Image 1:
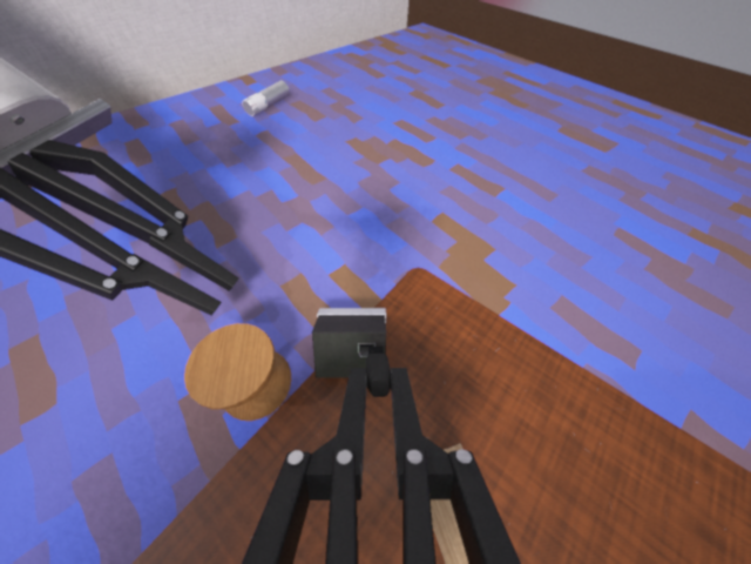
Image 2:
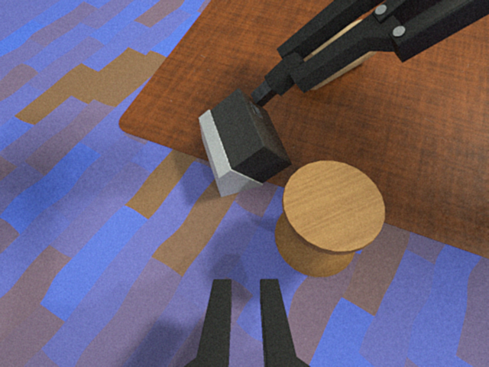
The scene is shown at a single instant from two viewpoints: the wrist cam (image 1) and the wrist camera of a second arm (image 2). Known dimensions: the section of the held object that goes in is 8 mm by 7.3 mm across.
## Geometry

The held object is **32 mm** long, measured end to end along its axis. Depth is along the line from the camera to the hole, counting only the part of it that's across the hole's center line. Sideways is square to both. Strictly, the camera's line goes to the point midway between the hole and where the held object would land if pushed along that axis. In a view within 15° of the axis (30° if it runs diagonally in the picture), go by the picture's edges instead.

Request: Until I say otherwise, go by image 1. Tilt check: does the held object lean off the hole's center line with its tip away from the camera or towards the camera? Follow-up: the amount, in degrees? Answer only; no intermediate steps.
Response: away, 4°
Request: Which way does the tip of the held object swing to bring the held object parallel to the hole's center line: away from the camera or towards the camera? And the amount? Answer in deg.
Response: towards, 4°
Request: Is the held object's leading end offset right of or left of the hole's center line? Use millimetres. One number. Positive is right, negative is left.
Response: +5
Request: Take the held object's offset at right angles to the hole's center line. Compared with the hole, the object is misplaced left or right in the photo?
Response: Right
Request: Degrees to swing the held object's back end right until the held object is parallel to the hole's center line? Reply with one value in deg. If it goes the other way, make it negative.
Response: -3
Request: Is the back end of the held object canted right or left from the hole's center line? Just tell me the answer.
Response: right
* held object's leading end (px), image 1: [375, 352]
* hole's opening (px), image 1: [366, 349]
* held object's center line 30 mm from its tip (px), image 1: [379, 385]
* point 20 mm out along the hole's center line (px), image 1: [365, 372]
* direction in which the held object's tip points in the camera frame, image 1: [-0.06, -0.26, 0.96]
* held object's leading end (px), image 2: [256, 101]
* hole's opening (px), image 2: [256, 110]
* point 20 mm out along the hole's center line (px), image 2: [285, 88]
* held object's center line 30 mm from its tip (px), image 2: [298, 62]
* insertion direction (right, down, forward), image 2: [-0.77, 0.51, 0.39]
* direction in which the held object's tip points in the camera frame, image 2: [-0.70, 0.57, 0.42]
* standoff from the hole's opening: 2 mm
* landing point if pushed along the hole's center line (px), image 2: [253, 104]
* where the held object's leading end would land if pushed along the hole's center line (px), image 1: [375, 349]
